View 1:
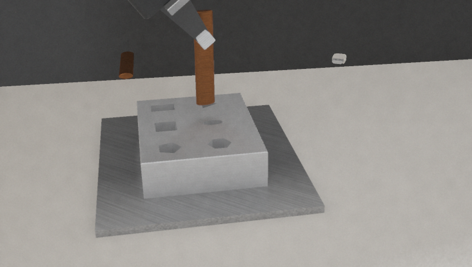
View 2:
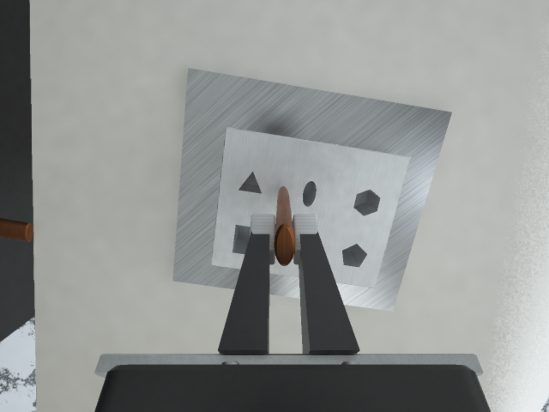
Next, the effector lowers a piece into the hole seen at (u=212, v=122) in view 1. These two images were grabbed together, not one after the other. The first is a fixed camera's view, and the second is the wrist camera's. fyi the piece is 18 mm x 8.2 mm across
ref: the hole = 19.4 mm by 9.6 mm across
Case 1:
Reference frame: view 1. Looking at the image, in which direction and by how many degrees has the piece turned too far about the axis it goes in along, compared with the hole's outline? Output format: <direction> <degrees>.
counterclockwise 9

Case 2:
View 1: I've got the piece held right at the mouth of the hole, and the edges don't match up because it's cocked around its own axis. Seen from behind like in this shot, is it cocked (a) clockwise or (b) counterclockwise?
b

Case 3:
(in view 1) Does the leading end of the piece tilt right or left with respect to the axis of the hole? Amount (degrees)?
1 degree left

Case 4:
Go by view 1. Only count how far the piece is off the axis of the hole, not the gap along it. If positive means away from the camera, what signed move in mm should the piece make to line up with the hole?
-18.6 mm

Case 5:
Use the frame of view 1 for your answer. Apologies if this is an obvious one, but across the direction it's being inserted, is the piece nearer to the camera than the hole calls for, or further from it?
further

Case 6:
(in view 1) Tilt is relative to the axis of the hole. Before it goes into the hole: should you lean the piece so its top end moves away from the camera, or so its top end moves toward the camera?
toward
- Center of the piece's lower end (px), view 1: [205, 103]
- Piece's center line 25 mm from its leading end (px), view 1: [204, 78]
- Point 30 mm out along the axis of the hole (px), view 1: [211, 92]
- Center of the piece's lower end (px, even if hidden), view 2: [283, 198]
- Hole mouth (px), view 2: [309, 194]
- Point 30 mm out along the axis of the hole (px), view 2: [315, 204]
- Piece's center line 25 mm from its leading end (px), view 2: [283, 207]
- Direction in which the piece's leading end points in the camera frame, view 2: [0.02, -0.24, 0.97]
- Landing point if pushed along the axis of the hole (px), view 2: [282, 195]
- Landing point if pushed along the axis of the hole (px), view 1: [206, 114]

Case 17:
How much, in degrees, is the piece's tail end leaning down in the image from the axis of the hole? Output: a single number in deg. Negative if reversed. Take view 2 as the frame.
-1
